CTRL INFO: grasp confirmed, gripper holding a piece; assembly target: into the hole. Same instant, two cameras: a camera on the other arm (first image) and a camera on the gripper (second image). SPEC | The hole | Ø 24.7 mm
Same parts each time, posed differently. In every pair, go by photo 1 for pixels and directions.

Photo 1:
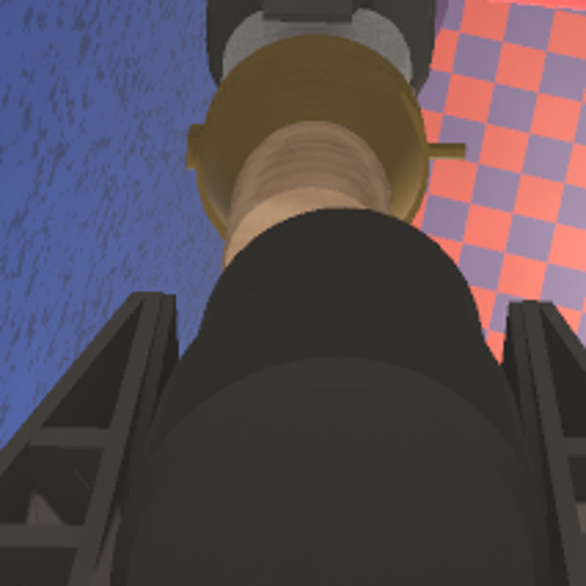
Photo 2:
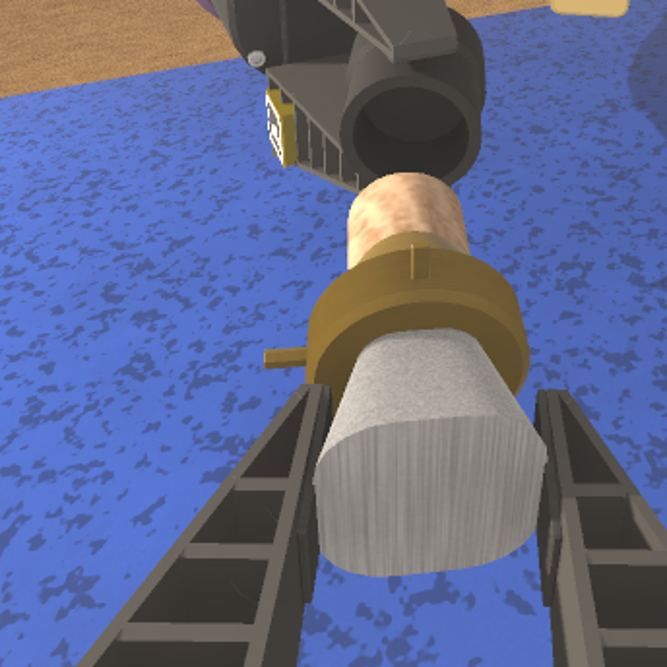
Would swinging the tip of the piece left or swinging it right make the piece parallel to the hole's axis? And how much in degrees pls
2° left

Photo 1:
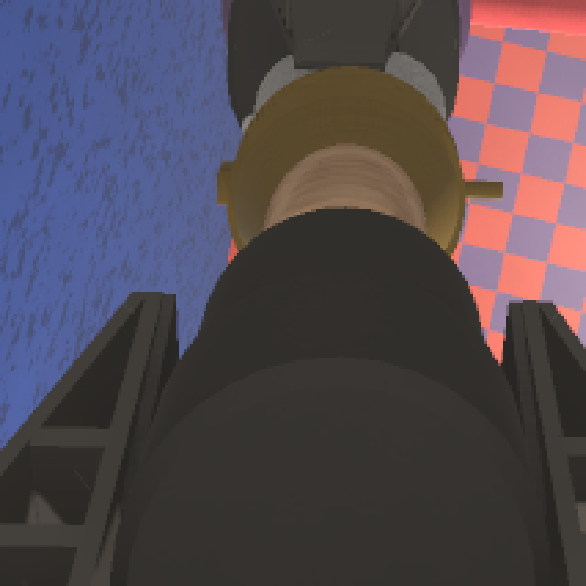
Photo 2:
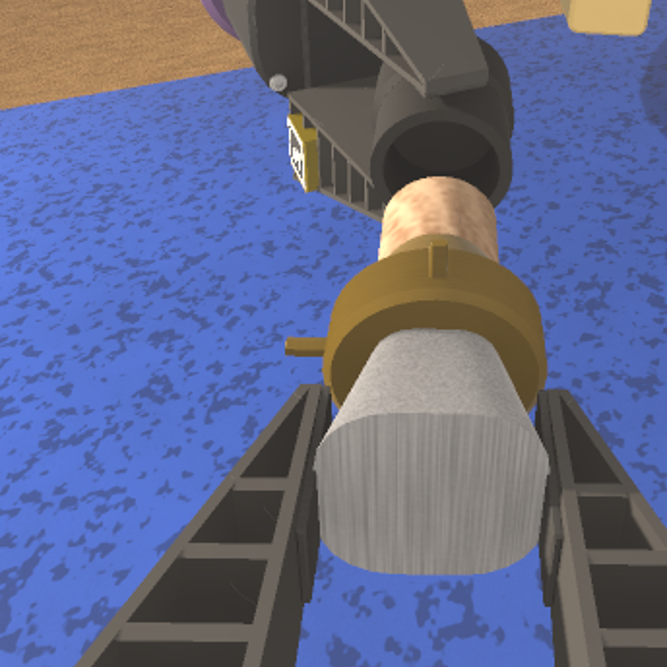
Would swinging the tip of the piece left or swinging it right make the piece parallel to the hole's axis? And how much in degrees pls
0°

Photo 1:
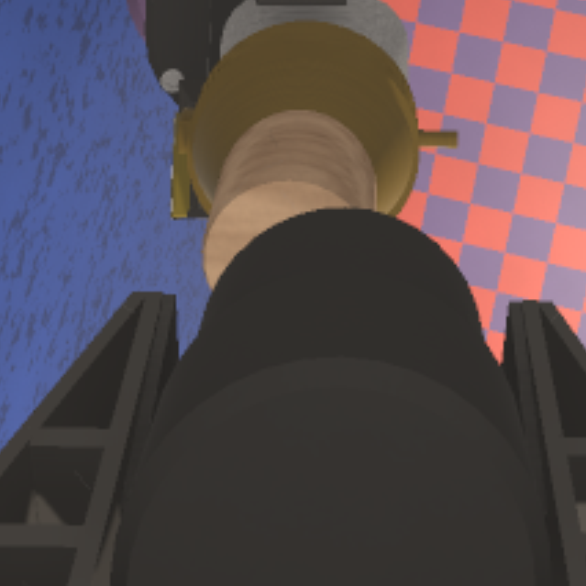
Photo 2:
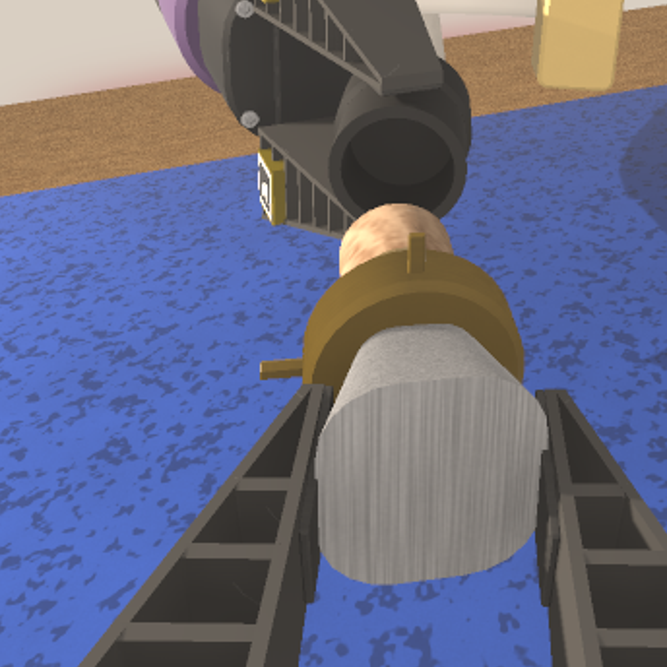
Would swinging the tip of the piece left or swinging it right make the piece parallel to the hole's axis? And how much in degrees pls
0°

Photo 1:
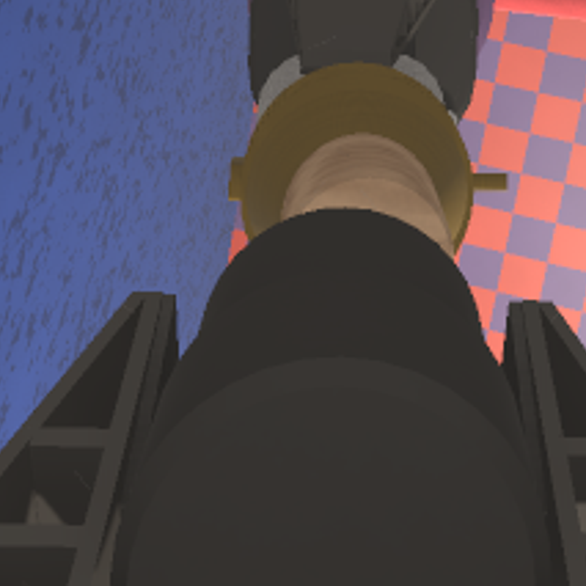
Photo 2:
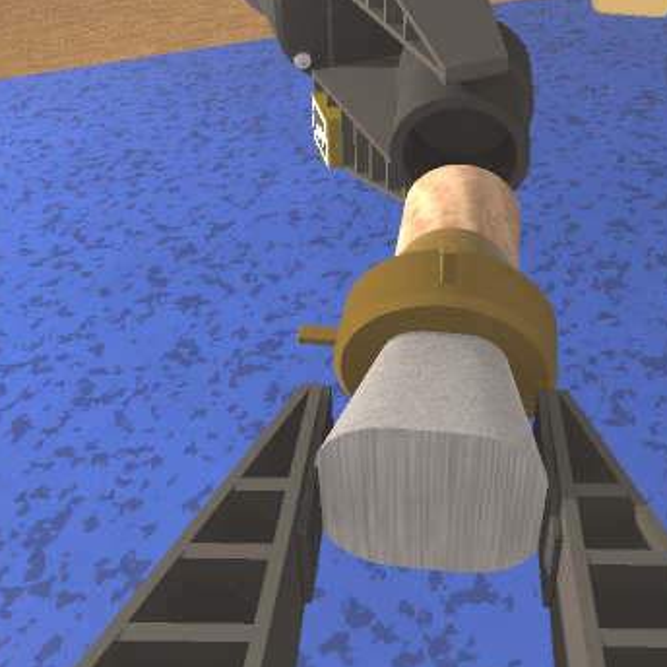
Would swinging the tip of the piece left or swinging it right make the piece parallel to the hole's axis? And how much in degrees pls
3° left

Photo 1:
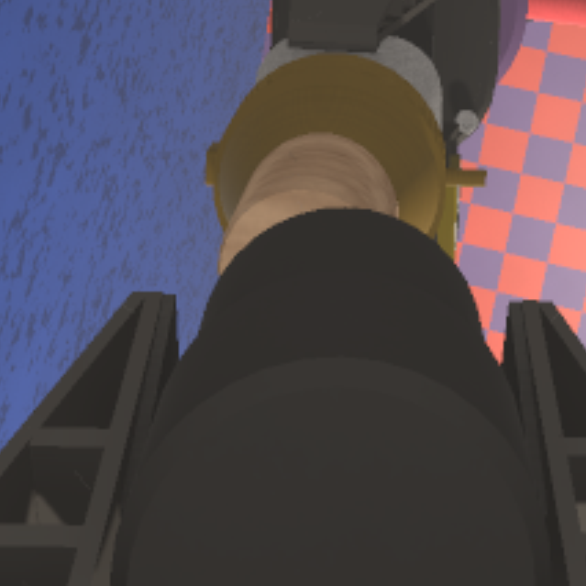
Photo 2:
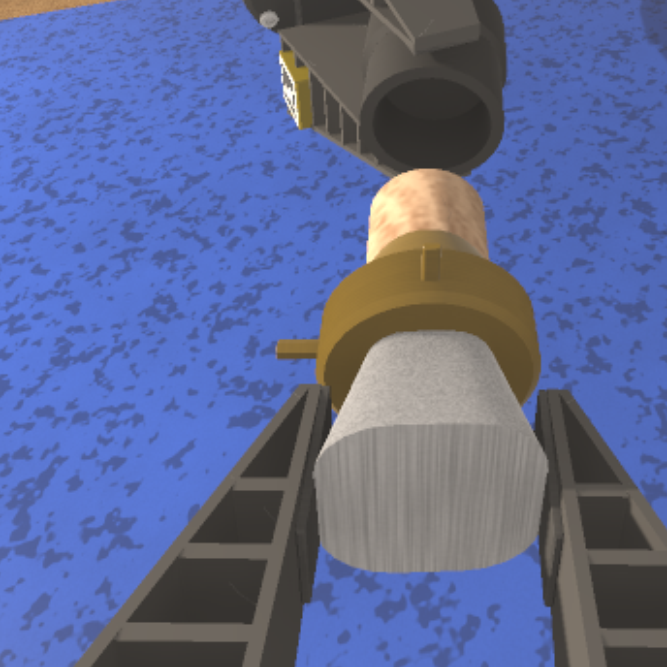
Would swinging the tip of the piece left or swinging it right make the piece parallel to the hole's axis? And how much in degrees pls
4° right
